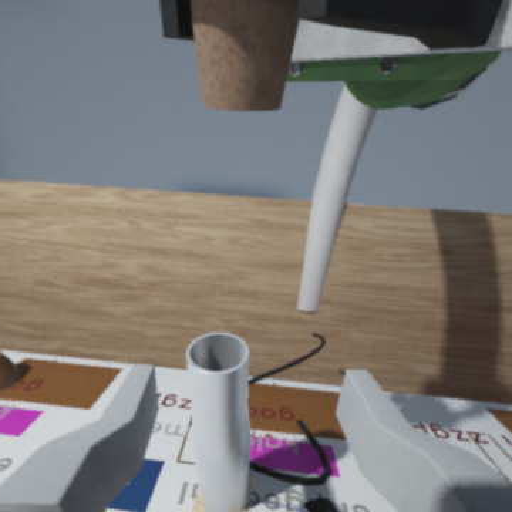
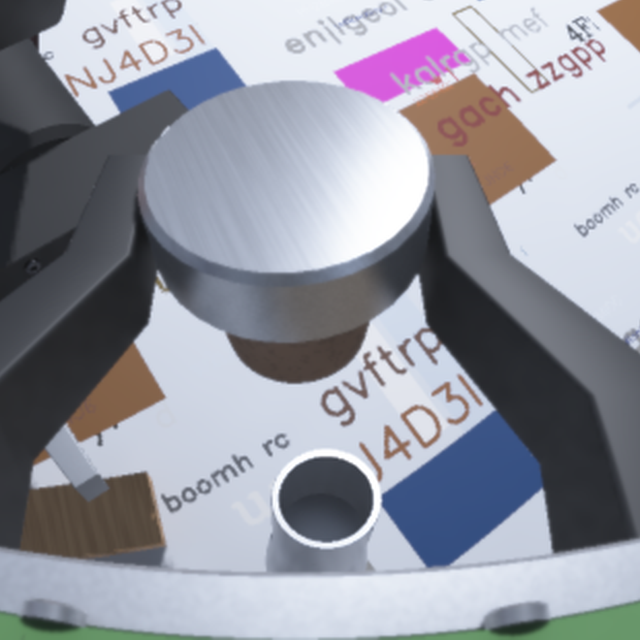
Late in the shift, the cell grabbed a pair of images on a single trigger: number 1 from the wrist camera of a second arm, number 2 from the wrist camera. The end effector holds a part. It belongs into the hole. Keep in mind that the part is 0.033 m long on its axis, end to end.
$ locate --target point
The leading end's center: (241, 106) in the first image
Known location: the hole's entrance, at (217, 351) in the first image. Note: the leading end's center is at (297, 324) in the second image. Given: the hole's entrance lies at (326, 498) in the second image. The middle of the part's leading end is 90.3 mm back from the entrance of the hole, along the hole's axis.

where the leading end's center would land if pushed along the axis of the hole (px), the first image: (238, 355)

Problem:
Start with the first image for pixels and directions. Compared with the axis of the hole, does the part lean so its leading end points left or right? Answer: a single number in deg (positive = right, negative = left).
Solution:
-2

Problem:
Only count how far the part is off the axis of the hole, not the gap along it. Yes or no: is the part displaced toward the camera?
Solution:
Yes

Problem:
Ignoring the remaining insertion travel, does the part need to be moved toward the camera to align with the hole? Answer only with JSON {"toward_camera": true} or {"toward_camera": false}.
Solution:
{"toward_camera": false}
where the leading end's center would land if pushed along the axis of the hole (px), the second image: (292, 512)
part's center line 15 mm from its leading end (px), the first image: (245, 28)
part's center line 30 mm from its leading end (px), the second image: (286, 179)
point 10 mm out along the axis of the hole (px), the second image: (328, 485)

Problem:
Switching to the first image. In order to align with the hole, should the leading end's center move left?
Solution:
yes

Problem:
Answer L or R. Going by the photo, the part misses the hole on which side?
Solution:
R

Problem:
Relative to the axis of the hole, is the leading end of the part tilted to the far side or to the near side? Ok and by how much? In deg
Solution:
far side, 3°

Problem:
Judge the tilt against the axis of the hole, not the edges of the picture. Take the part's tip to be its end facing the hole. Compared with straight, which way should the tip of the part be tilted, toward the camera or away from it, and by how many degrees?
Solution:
Toward the camera, 3°

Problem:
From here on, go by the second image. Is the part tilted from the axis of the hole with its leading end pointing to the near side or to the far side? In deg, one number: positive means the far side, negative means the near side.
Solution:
0
